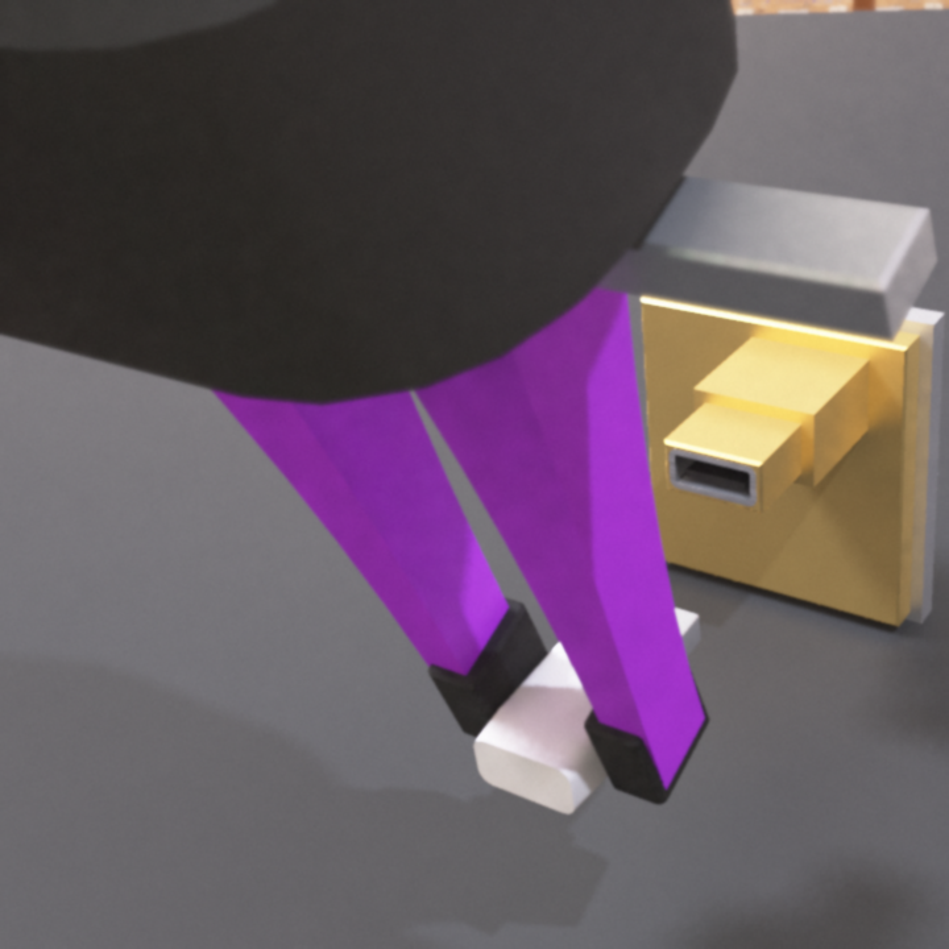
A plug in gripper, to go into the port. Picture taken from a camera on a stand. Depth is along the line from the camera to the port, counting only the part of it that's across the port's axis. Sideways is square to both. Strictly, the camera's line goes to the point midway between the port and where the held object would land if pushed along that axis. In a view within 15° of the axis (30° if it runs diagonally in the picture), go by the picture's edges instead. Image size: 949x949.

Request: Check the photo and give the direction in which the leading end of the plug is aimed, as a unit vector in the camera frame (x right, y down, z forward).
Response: [0.57, -0.53, 0.63]
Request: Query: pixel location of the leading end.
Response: (661, 615)
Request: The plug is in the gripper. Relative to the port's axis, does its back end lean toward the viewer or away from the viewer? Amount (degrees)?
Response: 4° away
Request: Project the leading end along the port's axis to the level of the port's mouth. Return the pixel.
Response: (757, 514)
